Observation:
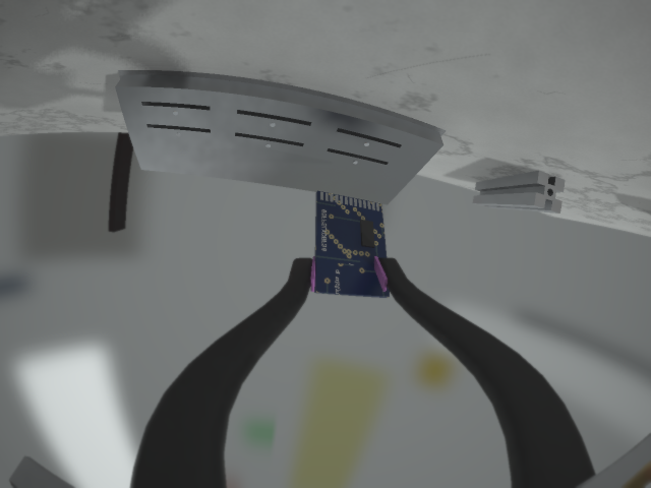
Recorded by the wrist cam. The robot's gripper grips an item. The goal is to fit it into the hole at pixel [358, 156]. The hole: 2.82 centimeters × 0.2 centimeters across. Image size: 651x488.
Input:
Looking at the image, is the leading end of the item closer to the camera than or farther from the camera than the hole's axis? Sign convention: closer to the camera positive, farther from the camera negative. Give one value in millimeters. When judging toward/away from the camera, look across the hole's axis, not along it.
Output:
-1
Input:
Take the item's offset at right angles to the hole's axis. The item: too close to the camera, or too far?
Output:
Too far
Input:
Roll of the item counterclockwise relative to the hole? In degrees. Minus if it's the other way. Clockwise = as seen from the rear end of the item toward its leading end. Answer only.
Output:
-2
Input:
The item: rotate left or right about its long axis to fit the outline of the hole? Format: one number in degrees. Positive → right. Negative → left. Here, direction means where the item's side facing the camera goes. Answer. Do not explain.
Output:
-2
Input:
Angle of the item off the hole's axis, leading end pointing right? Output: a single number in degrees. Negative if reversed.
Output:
0
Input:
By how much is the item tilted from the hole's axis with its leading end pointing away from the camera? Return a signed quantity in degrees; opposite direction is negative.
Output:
0
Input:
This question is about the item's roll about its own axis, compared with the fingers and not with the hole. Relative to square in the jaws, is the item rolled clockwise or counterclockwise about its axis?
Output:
Clockwise
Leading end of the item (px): (350, 197)
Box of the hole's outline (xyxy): [326, 148, 388, 164]
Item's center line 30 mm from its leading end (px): (353, 270)
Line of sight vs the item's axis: 57°
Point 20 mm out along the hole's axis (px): (361, 195)
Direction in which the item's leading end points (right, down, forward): [0.00, -0.92, 0.40]
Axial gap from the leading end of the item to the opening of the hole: 20 mm
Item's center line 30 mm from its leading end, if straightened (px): (353, 270)
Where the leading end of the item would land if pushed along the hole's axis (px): (347, 158)
